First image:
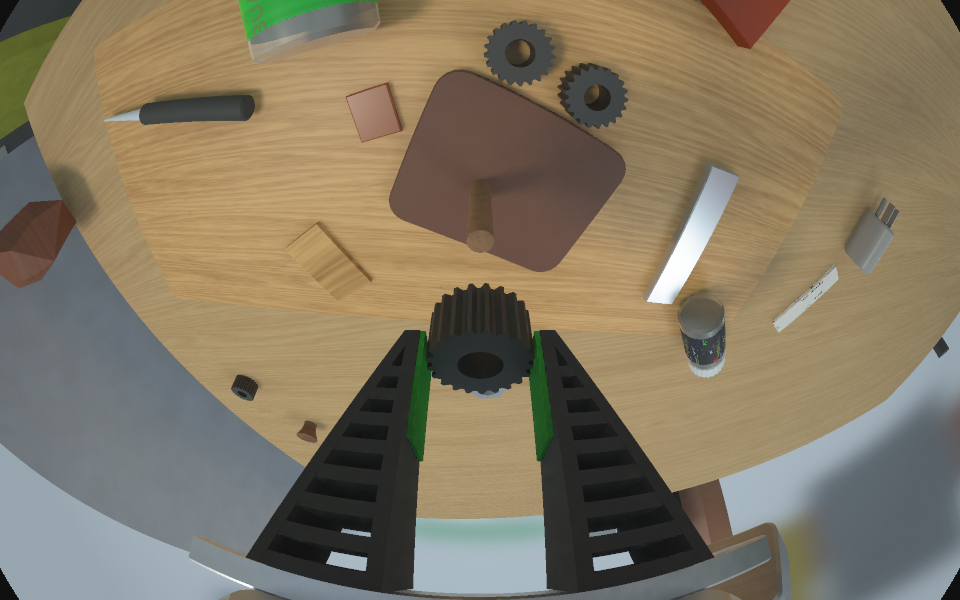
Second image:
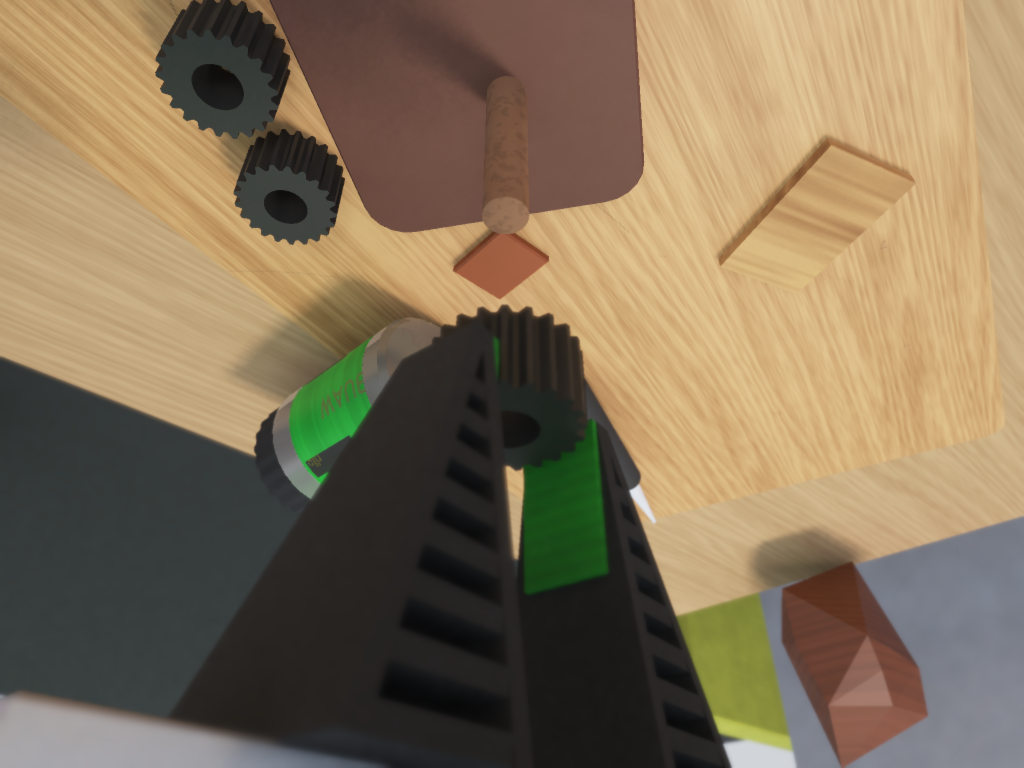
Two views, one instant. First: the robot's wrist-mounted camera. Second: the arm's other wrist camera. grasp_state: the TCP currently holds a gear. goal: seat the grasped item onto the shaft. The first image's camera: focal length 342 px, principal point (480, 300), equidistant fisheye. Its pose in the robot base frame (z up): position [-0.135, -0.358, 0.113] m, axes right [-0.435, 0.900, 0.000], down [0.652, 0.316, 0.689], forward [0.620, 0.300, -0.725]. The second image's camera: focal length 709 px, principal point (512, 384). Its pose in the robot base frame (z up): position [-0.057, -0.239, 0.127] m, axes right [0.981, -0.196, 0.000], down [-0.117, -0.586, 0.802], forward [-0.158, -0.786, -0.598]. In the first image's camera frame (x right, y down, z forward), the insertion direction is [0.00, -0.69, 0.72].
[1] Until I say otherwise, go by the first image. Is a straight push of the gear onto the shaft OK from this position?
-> Yes. It's lined up and straight, so push it straight on.

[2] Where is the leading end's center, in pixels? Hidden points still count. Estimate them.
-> (480, 320)

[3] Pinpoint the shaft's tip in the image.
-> (480, 241)

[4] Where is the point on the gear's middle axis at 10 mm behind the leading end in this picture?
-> (480, 350)

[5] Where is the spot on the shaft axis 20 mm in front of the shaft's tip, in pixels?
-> (480, 279)

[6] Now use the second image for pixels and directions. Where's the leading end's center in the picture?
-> (506, 356)

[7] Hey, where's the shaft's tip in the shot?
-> (505, 216)

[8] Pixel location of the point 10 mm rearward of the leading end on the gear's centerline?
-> (505, 405)

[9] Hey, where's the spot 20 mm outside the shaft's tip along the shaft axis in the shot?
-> (505, 288)

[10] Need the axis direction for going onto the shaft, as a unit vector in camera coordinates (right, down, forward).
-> [0.00, -0.80, 0.60]

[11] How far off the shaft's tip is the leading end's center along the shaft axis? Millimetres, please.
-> 35.9 mm

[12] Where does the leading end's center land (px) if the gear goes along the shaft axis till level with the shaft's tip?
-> (507, 215)

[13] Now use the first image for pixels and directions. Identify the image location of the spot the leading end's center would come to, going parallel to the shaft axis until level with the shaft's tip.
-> (480, 242)

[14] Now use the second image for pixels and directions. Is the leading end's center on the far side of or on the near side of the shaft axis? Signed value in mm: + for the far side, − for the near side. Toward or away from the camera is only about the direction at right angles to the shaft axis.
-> -0.2
